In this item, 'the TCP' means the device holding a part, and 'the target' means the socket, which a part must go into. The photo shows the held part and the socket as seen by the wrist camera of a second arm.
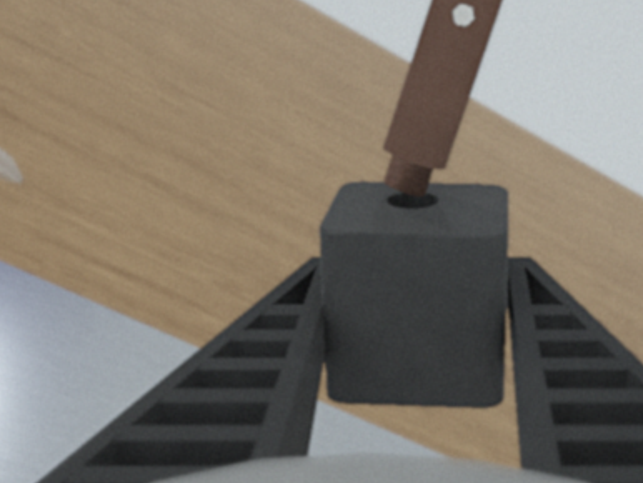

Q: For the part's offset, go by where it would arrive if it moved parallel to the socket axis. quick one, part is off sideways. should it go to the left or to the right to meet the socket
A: to the right

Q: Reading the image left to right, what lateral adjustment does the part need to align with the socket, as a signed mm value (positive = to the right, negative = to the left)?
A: +1.3 mm

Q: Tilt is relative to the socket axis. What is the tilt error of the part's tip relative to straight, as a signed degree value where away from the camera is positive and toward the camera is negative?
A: -8°

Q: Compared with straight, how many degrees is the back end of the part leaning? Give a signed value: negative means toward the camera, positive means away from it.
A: +8°

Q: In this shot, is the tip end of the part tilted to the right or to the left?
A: It's tilted to the left.

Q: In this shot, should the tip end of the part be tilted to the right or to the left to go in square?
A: It should be tilted to the right.

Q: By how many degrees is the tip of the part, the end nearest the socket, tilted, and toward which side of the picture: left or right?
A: 19° to the left

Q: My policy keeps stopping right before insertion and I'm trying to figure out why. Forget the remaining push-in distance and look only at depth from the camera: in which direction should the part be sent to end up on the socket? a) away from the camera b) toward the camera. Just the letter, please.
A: b
